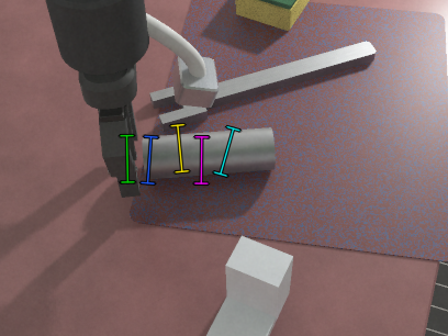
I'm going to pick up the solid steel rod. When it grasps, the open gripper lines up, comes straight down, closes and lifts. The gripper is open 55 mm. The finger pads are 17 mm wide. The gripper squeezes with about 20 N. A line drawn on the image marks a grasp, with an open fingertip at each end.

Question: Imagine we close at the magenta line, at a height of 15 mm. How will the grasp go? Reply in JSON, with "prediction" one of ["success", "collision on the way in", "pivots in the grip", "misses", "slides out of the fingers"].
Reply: {"prediction": "success"}
